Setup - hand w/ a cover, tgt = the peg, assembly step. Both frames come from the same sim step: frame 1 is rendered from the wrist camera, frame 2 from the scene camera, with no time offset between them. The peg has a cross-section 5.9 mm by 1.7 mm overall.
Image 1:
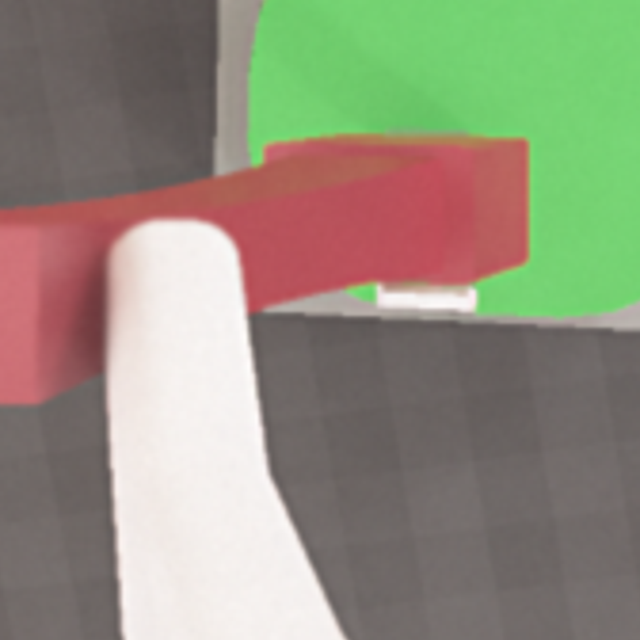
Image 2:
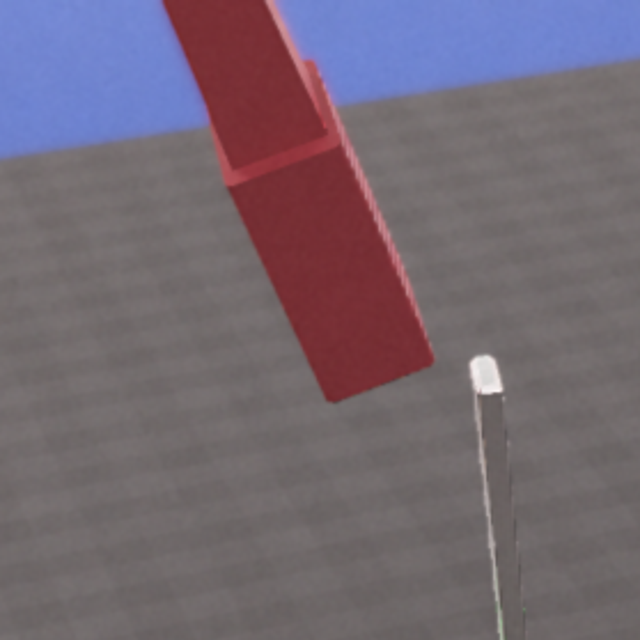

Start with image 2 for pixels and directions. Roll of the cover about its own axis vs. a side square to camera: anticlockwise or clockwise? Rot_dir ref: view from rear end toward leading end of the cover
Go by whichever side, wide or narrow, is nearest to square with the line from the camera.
clockwise
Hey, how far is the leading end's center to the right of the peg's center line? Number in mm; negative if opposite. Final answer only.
-7.4
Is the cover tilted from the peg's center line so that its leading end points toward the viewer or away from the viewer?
away
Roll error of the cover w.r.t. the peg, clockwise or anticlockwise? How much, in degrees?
anticlockwise, 3°
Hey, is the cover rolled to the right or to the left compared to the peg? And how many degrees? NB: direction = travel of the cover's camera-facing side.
right, 3°
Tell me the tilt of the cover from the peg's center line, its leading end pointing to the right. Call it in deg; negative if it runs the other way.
14
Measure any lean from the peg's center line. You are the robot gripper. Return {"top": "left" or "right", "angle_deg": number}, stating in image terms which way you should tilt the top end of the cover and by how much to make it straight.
{"top": "right", "angle_deg": 14}
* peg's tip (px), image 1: [425, 301]
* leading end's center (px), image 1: [430, 199]
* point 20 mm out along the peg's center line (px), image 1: [424, 421]
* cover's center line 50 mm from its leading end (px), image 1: [218, 246]
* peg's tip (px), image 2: [485, 370]
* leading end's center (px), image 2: [368, 339]
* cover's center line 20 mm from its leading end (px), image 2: [256, 88]
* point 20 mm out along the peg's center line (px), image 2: [455, 82]
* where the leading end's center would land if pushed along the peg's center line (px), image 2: [374, 382]
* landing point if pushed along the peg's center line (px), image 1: [430, 183]
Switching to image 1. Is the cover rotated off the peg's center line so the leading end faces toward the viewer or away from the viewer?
away
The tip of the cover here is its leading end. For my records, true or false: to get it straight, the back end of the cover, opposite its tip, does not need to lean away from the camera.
False
